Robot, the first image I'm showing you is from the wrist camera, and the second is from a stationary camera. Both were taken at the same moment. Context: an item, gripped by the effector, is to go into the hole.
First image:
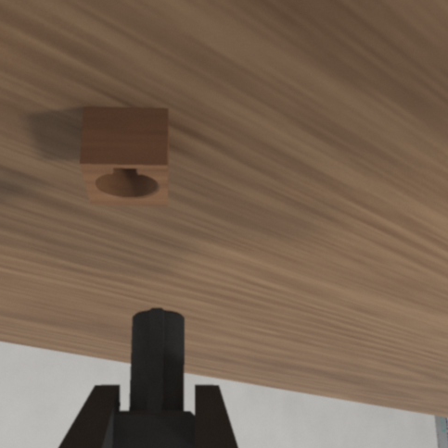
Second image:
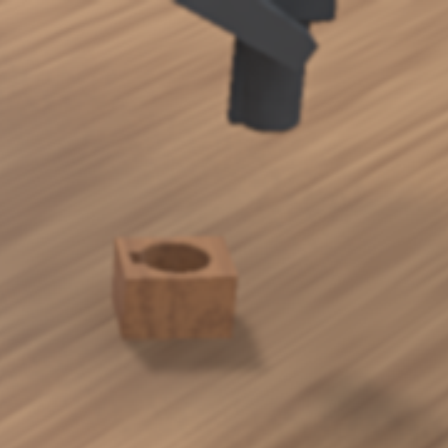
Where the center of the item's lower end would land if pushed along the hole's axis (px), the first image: (160, 216)
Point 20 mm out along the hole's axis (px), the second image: (183, 161)

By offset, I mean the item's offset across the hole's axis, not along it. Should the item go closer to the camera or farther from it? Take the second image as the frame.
Closer
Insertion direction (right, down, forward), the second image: [0.00, 0.82, 0.57]
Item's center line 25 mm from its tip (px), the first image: (156, 427)
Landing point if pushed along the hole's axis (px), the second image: (256, 239)

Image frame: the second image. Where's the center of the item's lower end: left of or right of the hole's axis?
Right

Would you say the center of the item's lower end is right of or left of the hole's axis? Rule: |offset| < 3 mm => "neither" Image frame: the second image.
Right
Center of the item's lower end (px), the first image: (158, 315)
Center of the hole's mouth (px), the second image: (175, 256)
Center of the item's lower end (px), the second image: (268, 122)
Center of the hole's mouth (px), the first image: (126, 186)
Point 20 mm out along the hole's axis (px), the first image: (123, 273)
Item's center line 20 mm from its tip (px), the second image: (278, 21)

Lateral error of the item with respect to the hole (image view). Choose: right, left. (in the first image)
Right

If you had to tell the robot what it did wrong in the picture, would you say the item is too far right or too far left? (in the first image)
I'd say it's too far right.
